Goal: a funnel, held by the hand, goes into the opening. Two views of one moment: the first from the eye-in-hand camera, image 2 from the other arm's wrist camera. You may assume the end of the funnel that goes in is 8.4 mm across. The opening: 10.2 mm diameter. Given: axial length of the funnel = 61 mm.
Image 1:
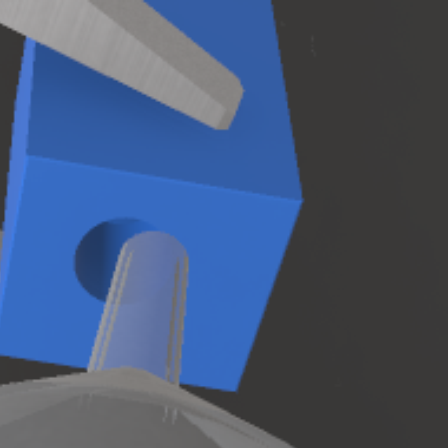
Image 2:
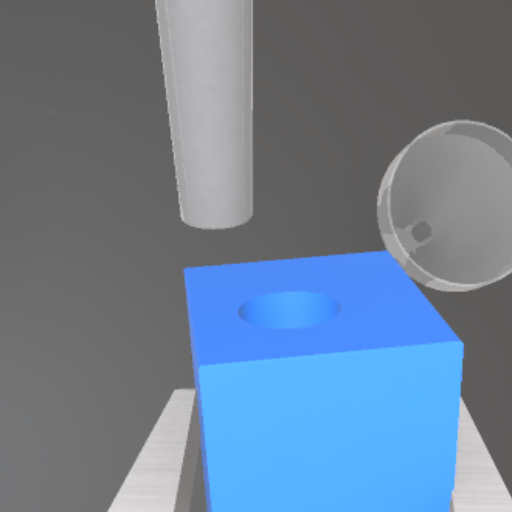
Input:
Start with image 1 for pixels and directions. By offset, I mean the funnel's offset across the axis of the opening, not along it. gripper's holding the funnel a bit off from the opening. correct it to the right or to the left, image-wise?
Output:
to the left

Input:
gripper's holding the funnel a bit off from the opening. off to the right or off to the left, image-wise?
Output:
to the right

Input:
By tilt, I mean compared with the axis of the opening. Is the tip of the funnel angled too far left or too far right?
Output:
Too far right

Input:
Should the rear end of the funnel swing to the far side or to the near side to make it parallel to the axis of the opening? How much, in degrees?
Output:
Far side, 1 degree

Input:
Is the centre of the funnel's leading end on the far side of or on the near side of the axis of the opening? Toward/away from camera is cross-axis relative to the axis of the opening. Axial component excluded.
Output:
Near side

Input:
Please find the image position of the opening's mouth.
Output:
[123, 262]

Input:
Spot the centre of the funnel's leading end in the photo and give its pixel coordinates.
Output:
[153, 262]

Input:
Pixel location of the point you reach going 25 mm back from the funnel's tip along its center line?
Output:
[124, 427]

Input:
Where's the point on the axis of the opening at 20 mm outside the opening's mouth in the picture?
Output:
[123, 382]

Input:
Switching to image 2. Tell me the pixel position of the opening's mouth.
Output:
[289, 309]

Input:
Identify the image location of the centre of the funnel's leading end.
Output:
[216, 215]

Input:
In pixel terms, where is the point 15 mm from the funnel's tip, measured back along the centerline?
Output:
[206, 44]

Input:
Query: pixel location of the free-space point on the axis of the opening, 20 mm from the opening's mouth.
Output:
[281, 93]

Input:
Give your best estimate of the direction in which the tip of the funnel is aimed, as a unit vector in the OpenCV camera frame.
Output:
[0.02, 0.80, 0.60]

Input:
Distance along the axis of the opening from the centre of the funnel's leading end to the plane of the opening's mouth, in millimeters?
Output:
9.4 mm

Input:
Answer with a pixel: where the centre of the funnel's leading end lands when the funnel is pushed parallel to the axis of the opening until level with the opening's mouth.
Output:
[223, 309]

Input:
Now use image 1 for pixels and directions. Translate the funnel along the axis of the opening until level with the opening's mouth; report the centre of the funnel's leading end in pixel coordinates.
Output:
[151, 209]
